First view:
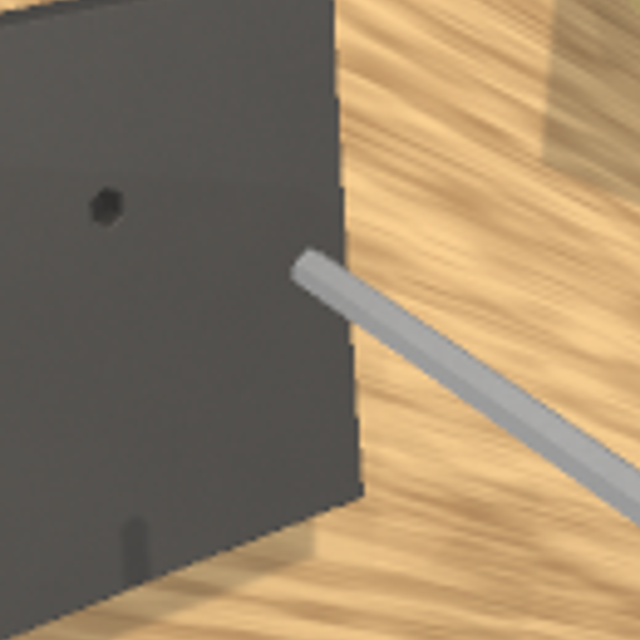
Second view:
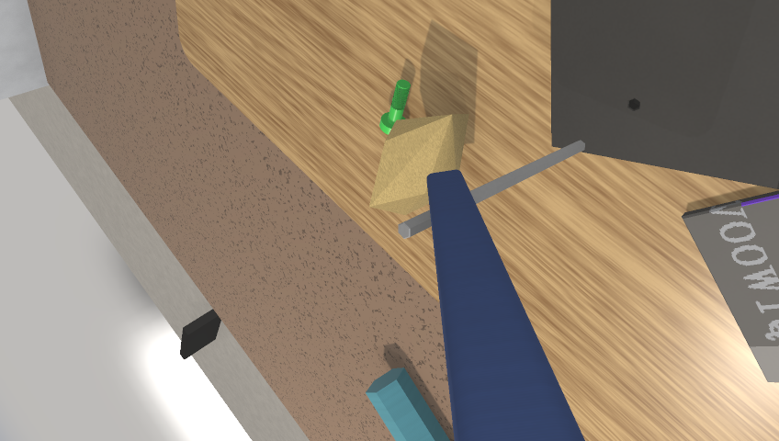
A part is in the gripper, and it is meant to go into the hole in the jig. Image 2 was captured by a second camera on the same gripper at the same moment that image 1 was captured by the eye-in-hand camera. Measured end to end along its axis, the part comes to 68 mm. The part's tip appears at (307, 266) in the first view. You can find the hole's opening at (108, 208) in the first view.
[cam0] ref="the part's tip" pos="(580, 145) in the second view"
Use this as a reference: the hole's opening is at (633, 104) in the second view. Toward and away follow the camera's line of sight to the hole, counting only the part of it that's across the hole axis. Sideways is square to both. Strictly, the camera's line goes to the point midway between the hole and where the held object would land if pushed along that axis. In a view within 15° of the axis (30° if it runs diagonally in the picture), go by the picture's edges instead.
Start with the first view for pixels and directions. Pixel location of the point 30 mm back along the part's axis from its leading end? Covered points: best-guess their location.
(564, 444)
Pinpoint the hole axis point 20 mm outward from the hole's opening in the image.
(232, 245)
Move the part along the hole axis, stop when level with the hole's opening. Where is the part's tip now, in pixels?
(107, 206)
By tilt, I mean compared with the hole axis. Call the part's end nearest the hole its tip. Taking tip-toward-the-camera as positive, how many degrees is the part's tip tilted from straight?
1.9 degrees
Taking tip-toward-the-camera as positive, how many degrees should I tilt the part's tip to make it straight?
-1.9 degrees
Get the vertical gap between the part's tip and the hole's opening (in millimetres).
30.1 mm
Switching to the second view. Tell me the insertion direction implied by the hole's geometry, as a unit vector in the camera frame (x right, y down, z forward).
[0.70, -0.46, 0.55]
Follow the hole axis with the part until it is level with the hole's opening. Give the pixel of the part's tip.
(633, 105)
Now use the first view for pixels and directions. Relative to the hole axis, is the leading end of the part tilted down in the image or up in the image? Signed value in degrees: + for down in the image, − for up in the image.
-11.3
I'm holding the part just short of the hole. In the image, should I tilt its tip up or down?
Down
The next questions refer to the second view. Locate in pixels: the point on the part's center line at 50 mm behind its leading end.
(465, 201)
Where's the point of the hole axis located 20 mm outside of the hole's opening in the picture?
(599, 130)
